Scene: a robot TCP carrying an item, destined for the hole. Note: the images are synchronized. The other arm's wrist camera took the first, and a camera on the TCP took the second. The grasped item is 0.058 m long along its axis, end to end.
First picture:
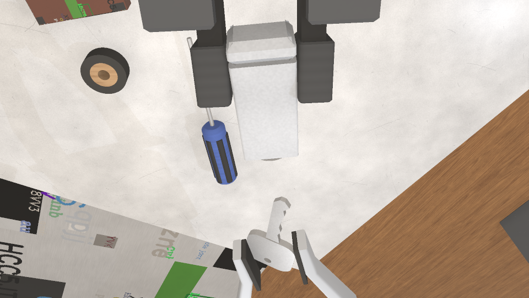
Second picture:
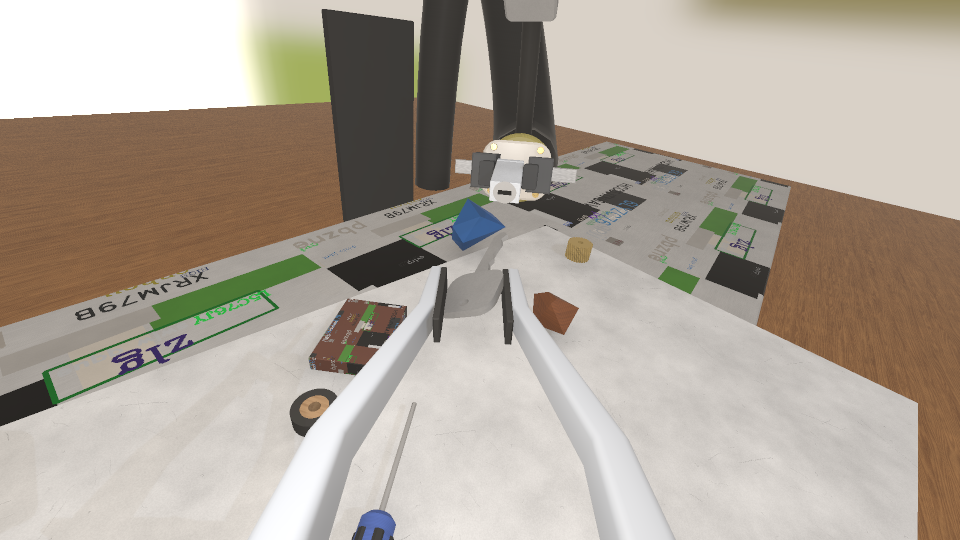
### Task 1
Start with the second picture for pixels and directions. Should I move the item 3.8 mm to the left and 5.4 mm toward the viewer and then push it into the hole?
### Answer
Not yet. Tilt the item's back end 10° to the right and 5° toward the viewer, pivoting on its tip. Turn it 25° clockwise, as seen from its back end. Then make that move, and slide it straight in.
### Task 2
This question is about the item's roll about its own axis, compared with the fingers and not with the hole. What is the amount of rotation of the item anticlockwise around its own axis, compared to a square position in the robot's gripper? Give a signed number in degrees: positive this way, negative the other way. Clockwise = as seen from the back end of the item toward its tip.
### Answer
26
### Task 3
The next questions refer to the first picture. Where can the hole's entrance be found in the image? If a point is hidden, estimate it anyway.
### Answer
(270, 146)
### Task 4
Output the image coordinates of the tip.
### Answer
(283, 199)
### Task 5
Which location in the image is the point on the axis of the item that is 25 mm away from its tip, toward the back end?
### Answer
(275, 230)
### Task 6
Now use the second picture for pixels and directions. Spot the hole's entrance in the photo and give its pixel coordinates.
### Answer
(504, 192)
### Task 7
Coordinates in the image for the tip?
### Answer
(503, 234)
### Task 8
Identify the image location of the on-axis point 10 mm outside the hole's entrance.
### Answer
(502, 200)
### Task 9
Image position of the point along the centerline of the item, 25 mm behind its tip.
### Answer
(487, 263)
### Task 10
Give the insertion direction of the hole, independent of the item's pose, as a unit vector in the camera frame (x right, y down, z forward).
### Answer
[0.15, -0.57, 0.81]
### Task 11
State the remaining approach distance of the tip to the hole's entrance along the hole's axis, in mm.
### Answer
36.4 mm
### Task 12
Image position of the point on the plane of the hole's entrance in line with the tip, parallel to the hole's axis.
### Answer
(509, 202)
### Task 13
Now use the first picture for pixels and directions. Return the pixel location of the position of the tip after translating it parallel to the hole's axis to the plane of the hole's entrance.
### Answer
(278, 133)
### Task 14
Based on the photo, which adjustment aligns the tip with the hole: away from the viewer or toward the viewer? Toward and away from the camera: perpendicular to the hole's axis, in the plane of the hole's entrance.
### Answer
toward
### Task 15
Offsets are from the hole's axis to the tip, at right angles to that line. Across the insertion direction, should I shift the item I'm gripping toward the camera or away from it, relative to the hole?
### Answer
I should shift it toward the camera.
